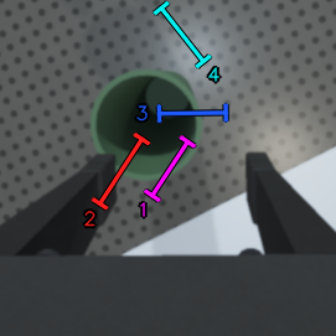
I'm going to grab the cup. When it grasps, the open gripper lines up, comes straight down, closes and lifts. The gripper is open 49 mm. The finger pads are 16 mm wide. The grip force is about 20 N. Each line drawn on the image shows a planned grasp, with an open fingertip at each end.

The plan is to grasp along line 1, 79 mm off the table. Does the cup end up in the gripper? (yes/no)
no
